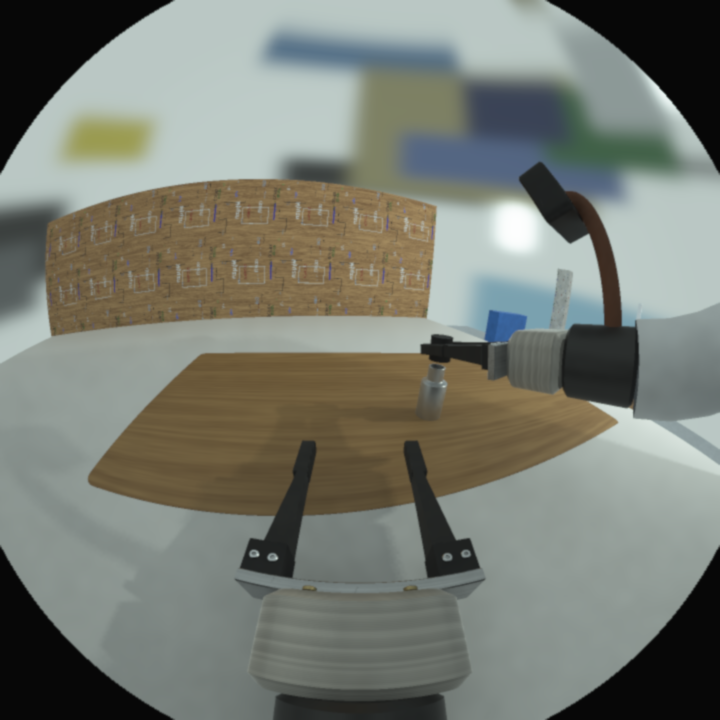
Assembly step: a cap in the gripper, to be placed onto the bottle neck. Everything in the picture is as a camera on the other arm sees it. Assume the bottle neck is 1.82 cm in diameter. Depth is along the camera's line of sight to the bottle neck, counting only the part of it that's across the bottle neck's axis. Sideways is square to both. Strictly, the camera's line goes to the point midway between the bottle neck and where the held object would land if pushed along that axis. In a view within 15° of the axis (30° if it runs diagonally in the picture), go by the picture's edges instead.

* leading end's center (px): x=439, y=359
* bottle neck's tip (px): x=437, y=366
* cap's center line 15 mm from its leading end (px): x=441, y=346
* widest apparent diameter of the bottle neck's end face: 17 px
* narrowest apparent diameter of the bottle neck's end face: 5 px
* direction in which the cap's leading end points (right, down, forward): [-0.04, 0.96, 0.28]
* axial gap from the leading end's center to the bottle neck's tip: 8.0 mm
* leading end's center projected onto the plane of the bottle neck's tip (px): x=438, y=367
